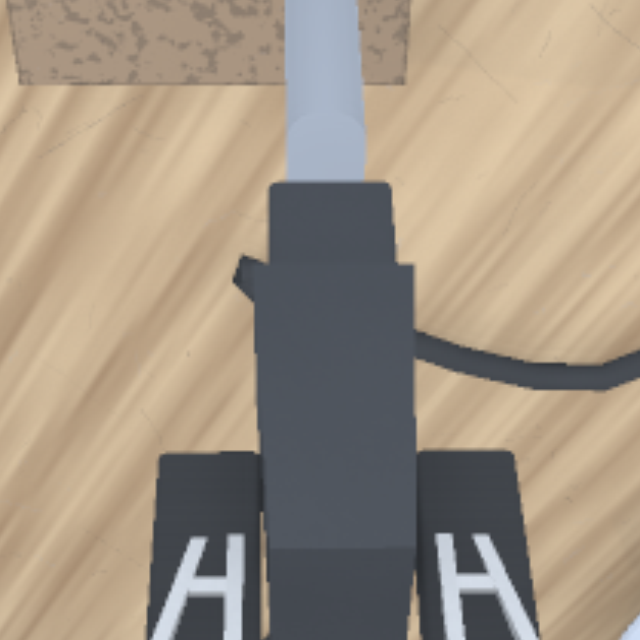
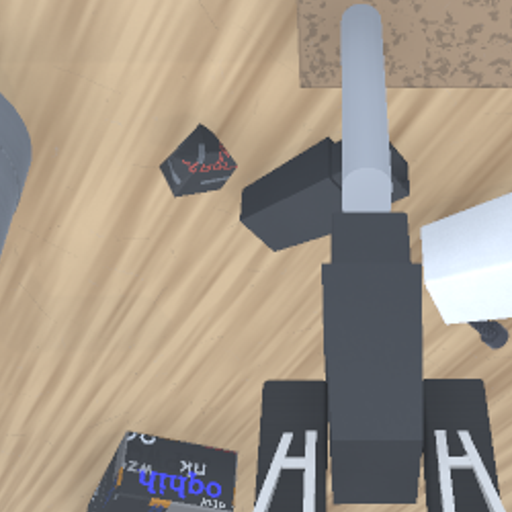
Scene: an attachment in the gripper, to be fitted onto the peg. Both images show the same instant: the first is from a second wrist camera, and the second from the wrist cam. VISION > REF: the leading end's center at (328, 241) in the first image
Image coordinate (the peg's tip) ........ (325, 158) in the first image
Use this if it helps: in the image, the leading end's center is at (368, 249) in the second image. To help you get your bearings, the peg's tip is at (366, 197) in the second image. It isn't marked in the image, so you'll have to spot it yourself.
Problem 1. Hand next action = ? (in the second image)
It's lined up and straight, so push it straight on.

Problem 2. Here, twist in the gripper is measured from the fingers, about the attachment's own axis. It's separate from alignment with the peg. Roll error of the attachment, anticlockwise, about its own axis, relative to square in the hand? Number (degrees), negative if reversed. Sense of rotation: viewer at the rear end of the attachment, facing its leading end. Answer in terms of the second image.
0
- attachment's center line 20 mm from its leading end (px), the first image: (332, 369)
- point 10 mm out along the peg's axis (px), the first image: (327, 213)
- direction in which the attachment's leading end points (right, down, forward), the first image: [-0.02, -0.69, 0.72]
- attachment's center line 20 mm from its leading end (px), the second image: (371, 328)
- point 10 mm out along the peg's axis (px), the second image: (367, 231)
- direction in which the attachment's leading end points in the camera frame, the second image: [-0.02, -0.69, 0.72]
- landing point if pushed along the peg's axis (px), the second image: (366, 197)
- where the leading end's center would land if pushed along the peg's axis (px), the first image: (325, 158)
